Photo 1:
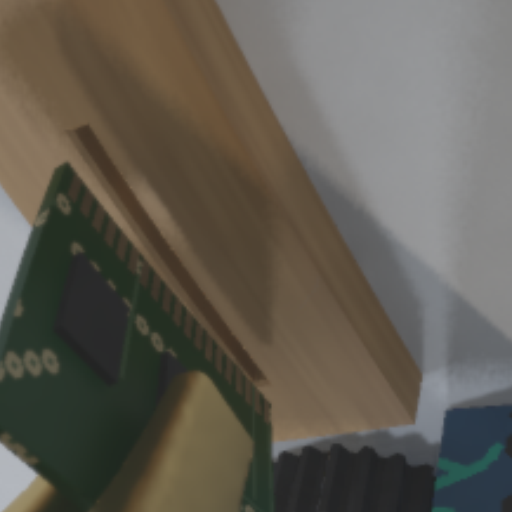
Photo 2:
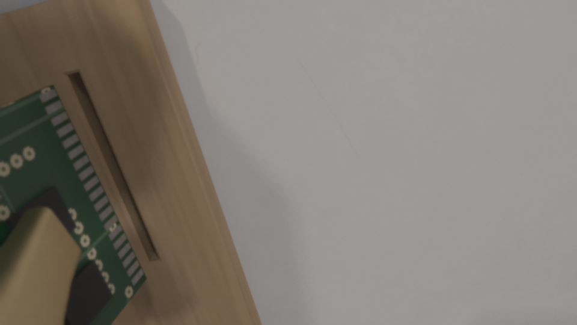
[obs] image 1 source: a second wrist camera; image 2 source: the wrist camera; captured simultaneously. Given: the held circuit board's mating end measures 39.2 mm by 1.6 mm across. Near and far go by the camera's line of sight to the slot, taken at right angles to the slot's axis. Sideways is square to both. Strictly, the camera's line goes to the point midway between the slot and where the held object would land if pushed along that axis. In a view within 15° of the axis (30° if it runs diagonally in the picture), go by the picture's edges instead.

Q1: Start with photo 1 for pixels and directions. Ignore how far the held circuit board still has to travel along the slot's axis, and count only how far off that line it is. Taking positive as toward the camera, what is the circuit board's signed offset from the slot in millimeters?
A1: +1.0 mm
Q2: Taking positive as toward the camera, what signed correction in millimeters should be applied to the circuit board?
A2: -1.0 mm
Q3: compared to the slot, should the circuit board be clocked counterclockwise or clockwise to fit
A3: clockwise
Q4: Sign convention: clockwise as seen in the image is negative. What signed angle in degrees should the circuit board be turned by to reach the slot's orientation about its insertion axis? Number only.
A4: -3
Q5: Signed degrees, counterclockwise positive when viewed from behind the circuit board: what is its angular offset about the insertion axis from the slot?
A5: +3
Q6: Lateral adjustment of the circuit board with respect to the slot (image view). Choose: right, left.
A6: Left
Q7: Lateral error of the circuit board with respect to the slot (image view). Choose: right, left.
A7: Right
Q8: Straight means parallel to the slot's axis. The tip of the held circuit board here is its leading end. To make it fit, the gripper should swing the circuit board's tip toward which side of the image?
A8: Right
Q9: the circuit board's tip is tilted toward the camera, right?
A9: no
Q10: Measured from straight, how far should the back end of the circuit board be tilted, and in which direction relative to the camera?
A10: 11°, away from the camera
